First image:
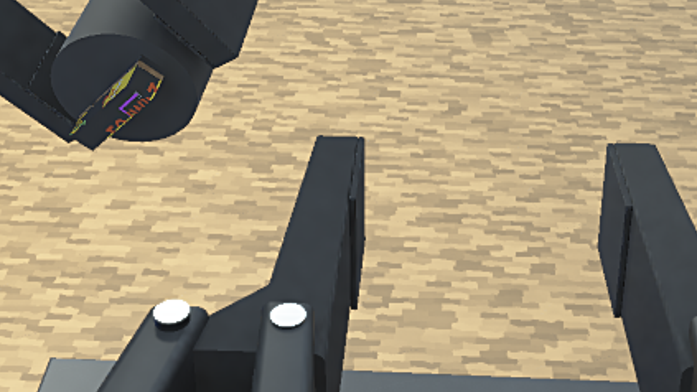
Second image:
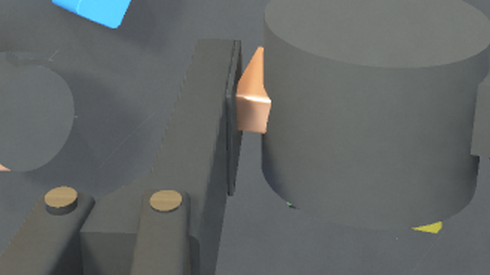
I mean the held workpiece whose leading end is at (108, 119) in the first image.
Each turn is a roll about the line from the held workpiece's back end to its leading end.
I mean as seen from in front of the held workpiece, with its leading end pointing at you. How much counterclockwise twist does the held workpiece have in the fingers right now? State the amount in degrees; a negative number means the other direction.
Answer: 11
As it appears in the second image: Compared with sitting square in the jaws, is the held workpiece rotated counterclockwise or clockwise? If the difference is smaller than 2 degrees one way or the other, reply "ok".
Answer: Clockwise
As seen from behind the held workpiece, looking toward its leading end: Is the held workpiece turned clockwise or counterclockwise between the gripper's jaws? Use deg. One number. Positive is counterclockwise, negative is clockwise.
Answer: -11
